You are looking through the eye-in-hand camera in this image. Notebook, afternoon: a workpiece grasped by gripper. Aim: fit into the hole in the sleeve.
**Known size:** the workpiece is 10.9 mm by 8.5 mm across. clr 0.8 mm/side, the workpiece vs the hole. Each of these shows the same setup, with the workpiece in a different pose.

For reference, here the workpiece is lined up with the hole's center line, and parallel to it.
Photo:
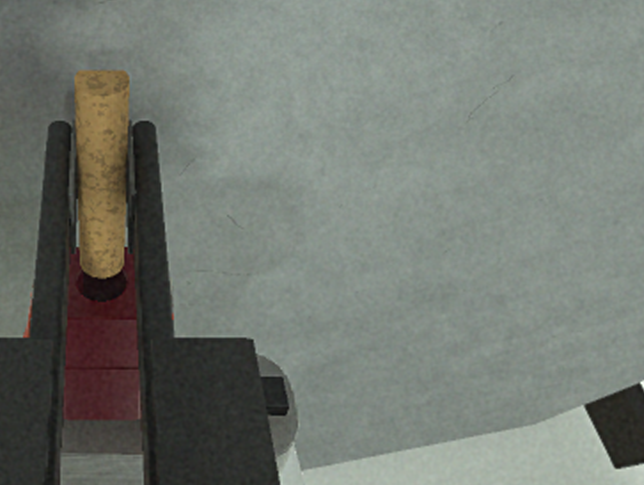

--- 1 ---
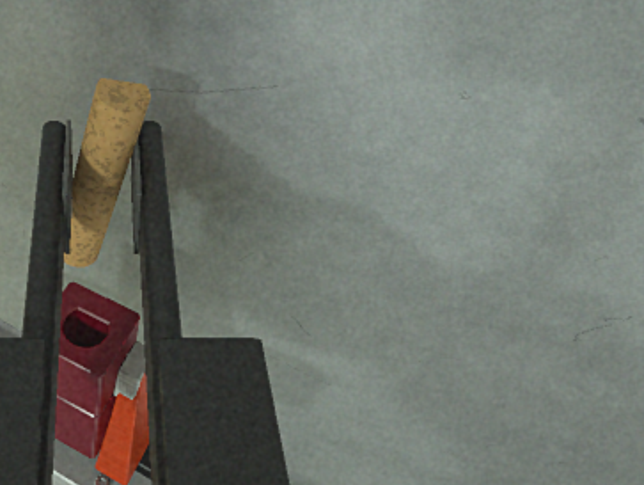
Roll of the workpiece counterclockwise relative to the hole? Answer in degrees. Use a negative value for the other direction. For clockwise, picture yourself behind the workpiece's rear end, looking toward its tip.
29
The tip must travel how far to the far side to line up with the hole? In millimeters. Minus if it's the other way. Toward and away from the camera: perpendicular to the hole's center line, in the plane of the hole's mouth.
-3.1
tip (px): (77, 248)
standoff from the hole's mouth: 28.6 mm

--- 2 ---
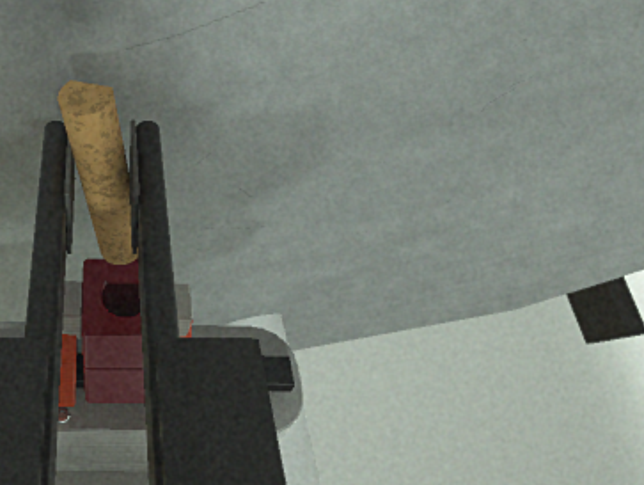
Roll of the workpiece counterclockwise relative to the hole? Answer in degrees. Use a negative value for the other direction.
-21
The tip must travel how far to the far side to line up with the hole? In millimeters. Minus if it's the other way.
-3.5
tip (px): (121, 246)
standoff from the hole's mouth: 18.6 mm

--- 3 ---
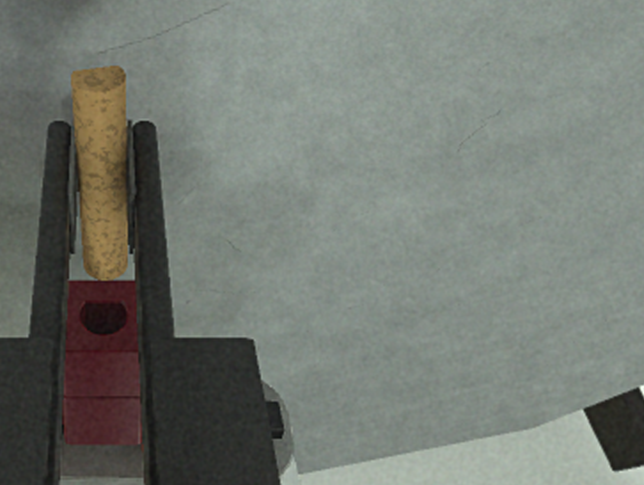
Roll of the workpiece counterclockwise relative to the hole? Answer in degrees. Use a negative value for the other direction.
11
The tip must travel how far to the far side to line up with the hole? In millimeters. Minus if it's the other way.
0.2
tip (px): (105, 263)
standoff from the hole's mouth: 20.4 mm

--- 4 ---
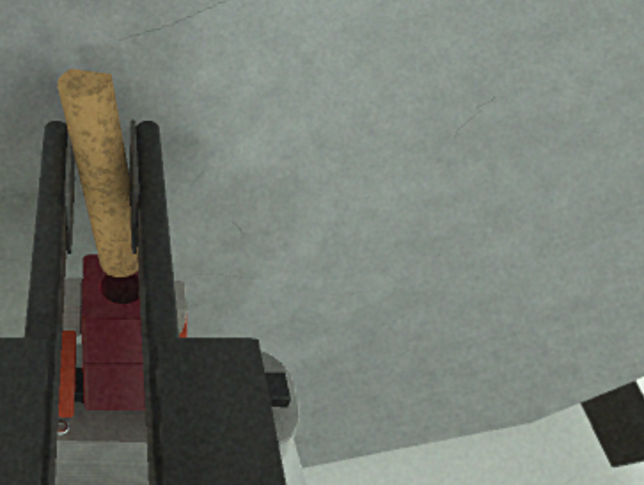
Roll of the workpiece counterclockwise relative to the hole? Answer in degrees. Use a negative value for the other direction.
-25
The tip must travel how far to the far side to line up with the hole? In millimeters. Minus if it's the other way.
12.6
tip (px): (122, 259)
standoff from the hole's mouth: 25.3 mm

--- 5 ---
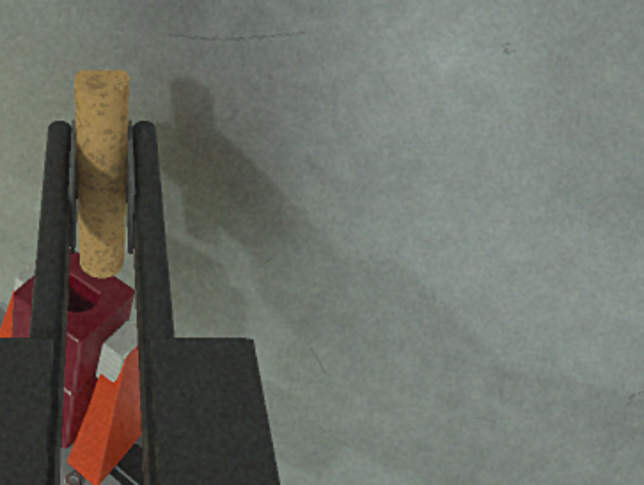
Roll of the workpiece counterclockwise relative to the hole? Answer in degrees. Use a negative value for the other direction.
38
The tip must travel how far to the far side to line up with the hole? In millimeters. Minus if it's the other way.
-0.8
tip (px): (101, 260)
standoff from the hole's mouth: 11.6 mm

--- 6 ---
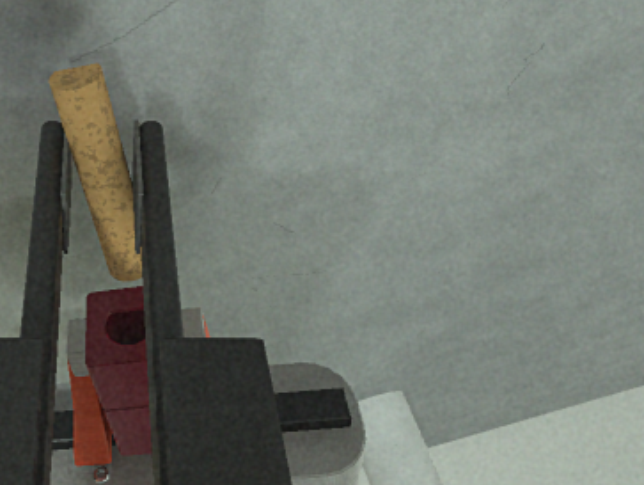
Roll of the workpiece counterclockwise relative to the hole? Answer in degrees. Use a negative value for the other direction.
0
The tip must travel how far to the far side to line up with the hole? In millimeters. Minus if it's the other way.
-2.1
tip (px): (130, 264)
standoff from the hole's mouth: 18.9 mm
